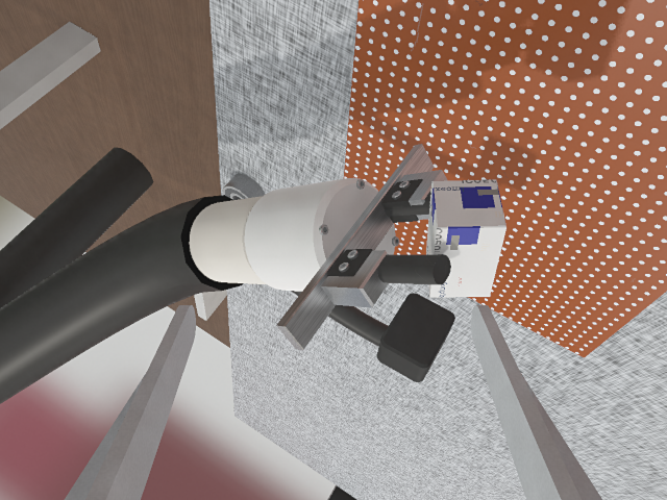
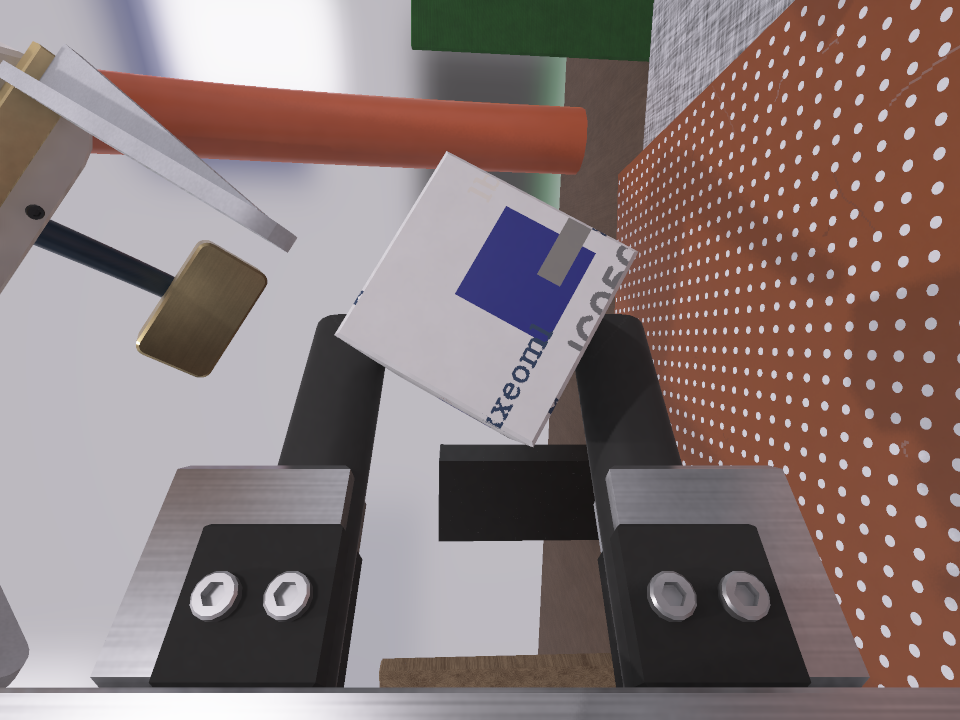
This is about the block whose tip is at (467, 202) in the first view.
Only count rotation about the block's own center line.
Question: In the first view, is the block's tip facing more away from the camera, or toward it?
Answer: Toward
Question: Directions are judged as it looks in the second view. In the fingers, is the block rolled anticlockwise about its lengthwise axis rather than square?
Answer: No
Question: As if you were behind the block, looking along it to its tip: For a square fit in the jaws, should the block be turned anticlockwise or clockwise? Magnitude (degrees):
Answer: 29° anticlockwise
